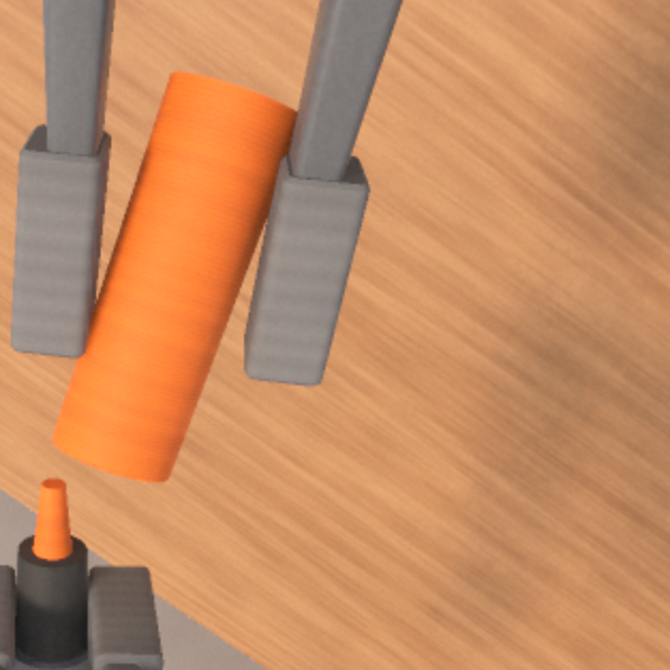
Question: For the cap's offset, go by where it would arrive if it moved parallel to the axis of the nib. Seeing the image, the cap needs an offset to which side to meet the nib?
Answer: The left
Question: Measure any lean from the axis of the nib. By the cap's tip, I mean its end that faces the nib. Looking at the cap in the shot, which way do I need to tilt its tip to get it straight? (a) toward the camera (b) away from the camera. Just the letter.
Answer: b
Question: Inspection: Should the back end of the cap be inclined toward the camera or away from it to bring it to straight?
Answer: The back end should be inclined 14° toward the camera.
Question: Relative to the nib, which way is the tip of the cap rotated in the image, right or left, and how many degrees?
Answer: Left, 17 degrees
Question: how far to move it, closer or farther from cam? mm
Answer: farther, 4.4 mm
